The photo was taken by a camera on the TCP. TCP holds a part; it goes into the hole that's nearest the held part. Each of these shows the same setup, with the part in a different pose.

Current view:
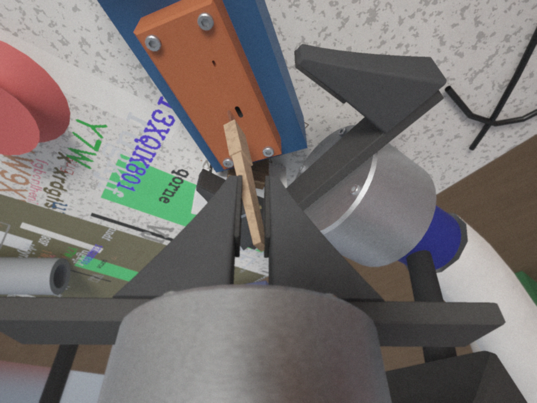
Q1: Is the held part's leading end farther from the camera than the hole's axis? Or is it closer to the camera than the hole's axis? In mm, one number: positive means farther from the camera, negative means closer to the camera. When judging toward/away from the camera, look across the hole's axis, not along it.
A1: +1.6

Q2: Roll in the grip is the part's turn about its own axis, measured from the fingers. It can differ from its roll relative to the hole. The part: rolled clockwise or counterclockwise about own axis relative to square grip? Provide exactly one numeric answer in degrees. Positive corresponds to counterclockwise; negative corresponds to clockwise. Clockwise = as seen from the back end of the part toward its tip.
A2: +27

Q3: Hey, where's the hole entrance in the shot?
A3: (239, 112)

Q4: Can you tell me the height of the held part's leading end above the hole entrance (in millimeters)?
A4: 0.5 mm

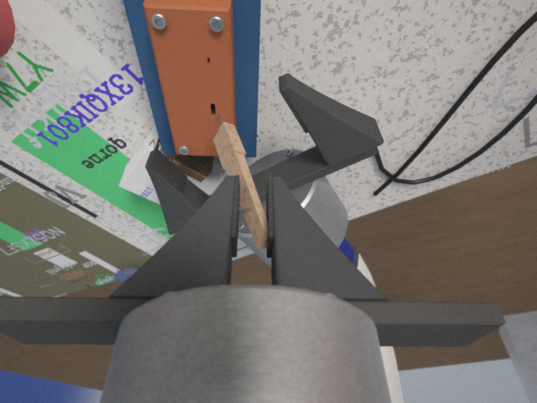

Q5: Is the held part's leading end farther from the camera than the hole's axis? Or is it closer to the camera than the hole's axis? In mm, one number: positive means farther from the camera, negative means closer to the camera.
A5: -4.9

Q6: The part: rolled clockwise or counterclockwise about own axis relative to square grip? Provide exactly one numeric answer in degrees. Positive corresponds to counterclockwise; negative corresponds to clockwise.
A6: -29

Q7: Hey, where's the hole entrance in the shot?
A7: (213, 109)

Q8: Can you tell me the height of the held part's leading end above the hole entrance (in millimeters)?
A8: 12.5 mm

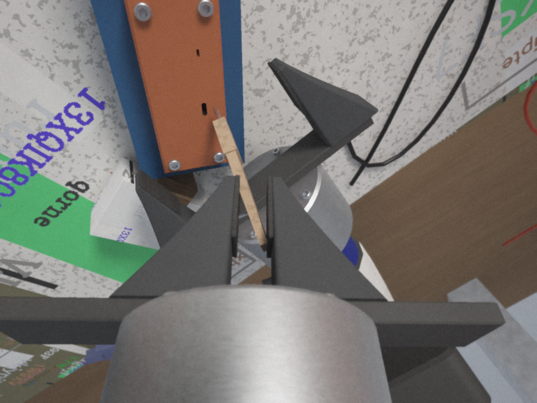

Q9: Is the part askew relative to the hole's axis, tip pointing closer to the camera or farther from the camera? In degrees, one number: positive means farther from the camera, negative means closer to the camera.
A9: -11

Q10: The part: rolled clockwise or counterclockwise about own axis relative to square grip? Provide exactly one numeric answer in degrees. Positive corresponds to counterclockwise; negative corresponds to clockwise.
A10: +15

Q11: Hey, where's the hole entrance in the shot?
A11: (204, 109)

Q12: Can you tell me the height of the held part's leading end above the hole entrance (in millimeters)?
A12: 3.4 mm

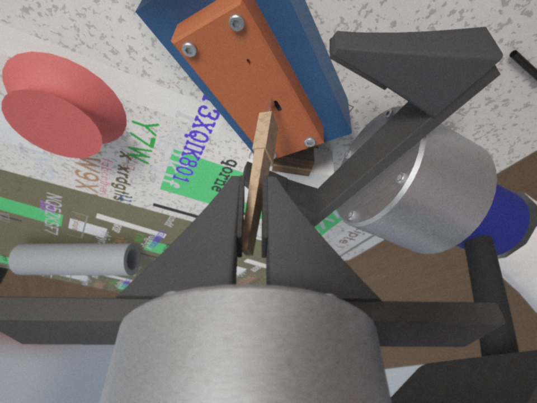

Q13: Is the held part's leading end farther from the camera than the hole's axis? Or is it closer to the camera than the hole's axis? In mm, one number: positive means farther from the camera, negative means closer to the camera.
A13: -3.9

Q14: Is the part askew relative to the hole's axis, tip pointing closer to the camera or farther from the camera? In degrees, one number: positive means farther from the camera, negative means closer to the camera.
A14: -5

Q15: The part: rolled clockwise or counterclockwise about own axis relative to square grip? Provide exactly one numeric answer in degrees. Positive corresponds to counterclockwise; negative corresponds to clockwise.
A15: +20

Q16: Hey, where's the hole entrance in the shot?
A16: (277, 105)

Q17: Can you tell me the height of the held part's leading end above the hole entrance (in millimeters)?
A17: 2.4 mm

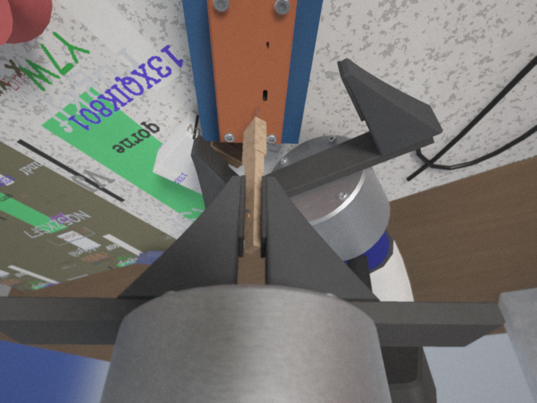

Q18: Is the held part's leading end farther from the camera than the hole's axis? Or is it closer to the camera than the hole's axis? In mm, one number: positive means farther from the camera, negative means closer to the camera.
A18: +1.5

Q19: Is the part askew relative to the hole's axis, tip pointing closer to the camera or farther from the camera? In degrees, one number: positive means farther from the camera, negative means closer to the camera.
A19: +1

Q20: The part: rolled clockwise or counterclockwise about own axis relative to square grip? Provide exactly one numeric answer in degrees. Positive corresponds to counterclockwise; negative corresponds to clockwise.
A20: -30

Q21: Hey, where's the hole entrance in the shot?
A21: (265, 95)

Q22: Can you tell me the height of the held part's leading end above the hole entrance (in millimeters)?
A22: 9.3 mm

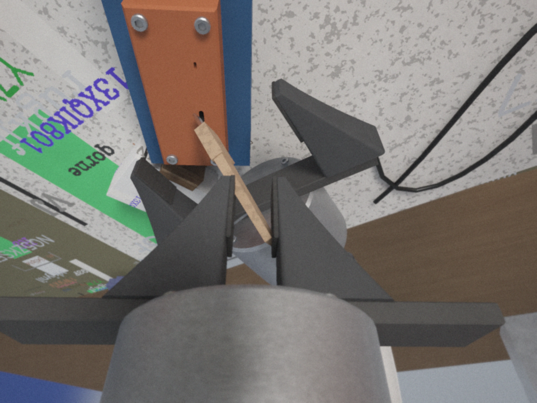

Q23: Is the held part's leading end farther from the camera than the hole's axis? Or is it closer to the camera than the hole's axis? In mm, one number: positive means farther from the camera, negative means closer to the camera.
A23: -1.5

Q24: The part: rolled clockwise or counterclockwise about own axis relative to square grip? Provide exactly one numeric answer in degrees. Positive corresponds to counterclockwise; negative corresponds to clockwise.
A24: +29

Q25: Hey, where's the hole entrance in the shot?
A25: (201, 116)

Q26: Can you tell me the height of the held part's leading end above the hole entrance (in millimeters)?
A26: 3.1 mm
